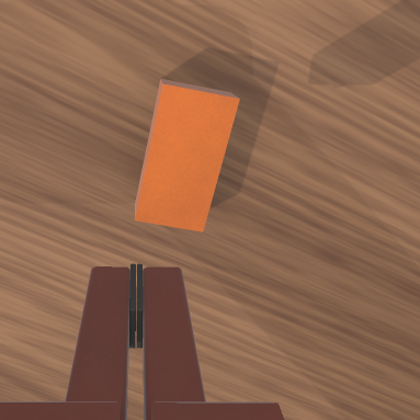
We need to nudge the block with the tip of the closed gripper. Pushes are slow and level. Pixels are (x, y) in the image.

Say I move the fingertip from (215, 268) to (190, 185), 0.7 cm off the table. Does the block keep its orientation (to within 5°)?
Yes.
